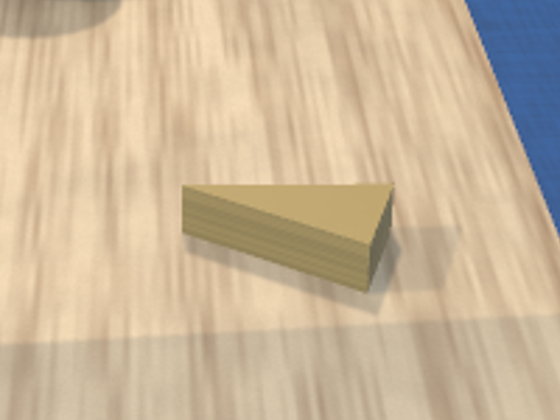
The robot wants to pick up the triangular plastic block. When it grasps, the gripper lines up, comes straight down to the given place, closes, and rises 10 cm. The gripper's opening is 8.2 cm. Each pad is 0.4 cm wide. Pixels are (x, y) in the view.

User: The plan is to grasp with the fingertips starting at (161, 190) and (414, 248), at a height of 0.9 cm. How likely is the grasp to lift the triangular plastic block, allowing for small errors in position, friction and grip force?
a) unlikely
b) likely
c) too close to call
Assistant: c
